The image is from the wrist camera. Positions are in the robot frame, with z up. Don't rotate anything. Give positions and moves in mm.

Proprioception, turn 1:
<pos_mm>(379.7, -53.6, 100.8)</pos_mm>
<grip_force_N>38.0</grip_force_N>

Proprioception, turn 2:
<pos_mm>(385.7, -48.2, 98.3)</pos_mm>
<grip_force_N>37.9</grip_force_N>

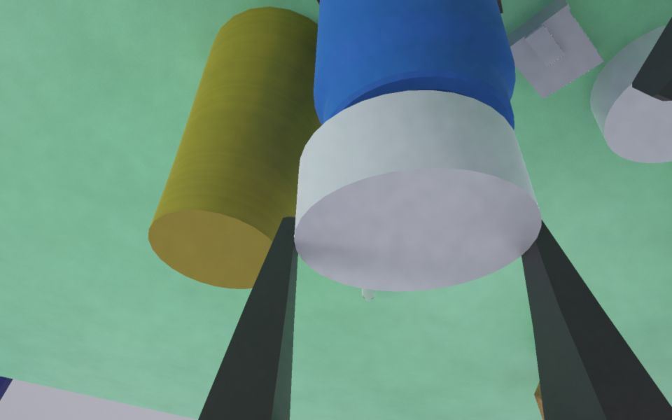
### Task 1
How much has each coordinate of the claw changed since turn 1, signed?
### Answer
(6.0, 5.4, -2.5)
